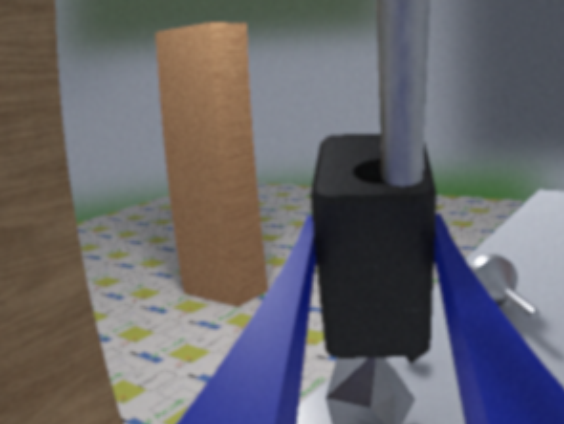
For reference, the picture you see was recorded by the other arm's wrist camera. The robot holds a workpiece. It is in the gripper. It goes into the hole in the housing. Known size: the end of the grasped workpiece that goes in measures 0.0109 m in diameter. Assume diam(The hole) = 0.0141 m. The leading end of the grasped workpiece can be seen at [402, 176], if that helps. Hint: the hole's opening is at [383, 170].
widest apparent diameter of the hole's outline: 61 px
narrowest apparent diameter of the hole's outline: 26 px
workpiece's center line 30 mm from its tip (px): [402, 38]
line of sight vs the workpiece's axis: 64°
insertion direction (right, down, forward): [-0.01, 0.90, 0.44]
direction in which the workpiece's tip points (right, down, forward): [-0.01, 0.89, 0.45]
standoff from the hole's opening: 2.9 mm
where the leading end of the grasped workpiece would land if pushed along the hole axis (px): [402, 188]
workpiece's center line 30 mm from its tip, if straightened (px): [403, 38]
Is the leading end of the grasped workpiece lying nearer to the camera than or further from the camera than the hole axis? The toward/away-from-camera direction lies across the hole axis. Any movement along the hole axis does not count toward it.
nearer
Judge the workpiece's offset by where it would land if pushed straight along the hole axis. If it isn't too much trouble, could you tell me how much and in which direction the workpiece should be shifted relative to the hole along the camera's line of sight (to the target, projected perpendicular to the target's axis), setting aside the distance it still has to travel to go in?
9.0 mm away from the camera
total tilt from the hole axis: 0°
